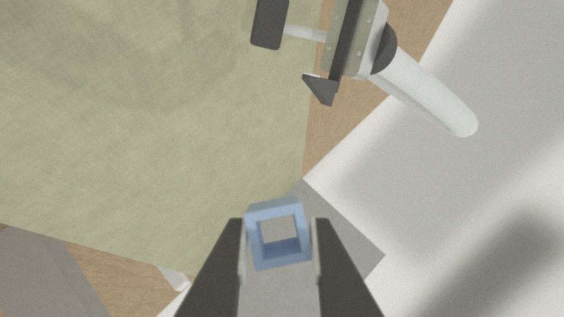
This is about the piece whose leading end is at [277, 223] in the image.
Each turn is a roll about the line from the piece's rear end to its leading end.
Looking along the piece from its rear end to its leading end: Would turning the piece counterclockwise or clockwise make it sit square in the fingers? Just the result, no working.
Clockwise

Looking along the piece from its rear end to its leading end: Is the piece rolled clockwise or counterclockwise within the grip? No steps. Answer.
Counterclockwise

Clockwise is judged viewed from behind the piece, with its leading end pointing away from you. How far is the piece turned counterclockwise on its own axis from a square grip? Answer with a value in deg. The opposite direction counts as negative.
11
